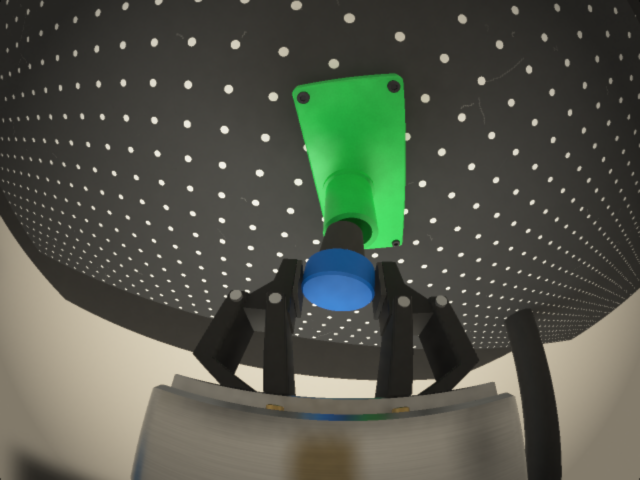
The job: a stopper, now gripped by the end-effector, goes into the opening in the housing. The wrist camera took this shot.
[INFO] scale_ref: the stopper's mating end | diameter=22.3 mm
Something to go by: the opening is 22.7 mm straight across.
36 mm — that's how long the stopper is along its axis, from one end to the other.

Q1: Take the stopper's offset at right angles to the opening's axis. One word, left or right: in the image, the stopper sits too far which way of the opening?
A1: left
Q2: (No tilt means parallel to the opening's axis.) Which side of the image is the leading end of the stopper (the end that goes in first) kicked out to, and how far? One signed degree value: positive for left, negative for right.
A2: -5.2°
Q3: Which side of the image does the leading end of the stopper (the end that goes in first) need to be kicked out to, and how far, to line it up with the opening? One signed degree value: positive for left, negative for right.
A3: 5.2°
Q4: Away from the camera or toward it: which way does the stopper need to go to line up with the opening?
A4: away
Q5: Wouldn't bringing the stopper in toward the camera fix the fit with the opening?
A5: No
